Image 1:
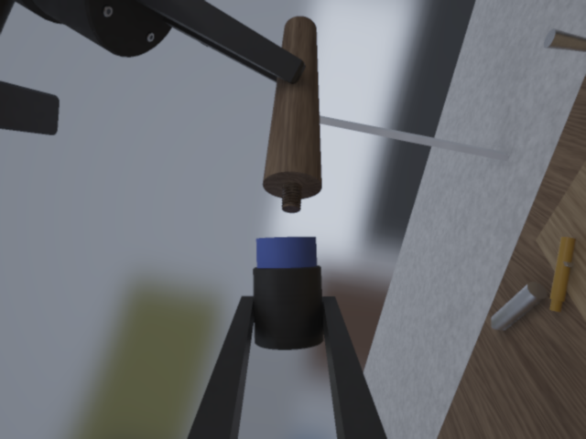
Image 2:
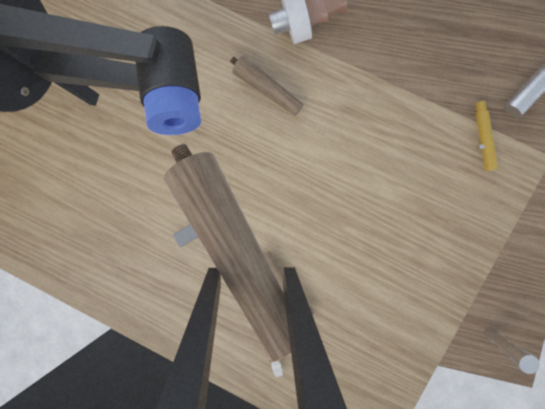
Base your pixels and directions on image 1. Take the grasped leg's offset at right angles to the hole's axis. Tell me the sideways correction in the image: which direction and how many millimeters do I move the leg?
Left, 2.2 mm

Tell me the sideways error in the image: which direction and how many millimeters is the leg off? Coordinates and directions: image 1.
Right, 2.2 mm

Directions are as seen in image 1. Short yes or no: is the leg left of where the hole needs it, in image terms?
No

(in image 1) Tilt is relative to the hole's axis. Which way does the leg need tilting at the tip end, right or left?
Right

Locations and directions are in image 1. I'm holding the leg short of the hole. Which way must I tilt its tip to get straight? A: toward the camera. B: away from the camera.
B

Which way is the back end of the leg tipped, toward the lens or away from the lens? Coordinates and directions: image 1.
Away from the lens
